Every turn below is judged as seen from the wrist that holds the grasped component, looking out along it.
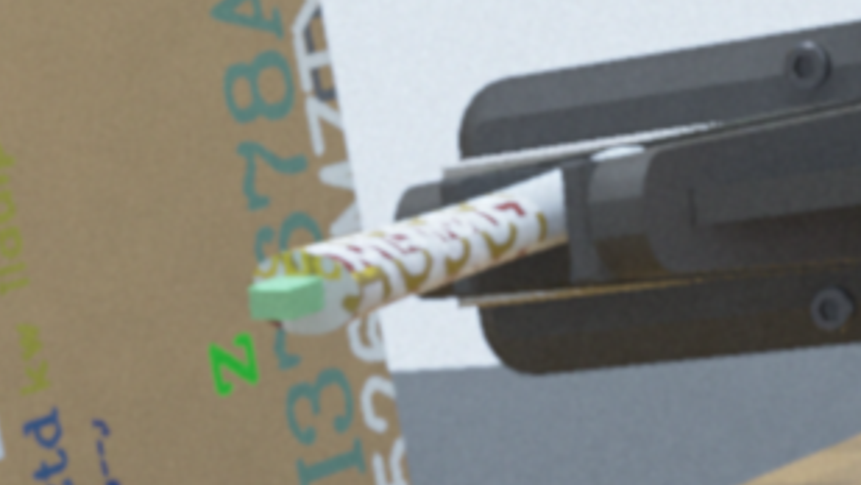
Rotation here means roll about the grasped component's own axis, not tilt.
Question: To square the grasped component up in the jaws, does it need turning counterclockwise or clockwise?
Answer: Clockwise
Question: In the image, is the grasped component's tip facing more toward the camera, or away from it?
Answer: Toward
